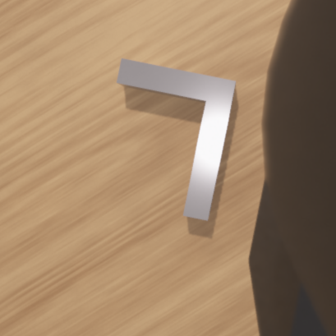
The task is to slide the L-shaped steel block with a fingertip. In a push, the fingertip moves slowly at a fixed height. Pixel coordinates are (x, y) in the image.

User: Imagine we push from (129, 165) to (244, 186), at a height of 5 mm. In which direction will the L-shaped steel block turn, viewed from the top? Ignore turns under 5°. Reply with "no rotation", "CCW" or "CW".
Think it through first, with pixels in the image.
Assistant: In the image, it goes mostly right.
The center of mass is at (192, 122).
The push's line passes below the center of mass.
Pushing right, below the center of mass, turns it counterclockwise.
Answer: CCW
